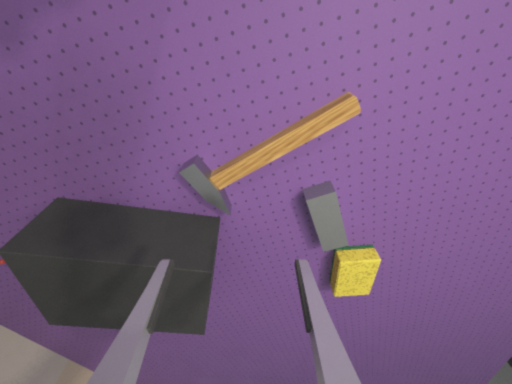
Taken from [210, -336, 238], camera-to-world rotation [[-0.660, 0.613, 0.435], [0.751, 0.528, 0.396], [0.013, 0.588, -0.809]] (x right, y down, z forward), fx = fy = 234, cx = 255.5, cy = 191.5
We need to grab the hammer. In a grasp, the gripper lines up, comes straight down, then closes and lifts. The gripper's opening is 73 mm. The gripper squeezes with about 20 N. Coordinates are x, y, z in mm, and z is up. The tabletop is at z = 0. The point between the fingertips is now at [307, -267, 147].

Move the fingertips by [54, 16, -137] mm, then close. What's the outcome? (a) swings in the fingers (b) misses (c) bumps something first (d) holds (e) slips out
d

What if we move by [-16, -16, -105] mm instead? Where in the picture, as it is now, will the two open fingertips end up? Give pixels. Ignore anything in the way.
[198, 150] and [279, 150]

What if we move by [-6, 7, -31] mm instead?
[198, 225] and [300, 225]

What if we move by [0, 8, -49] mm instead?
[200, 214] and [292, 214]
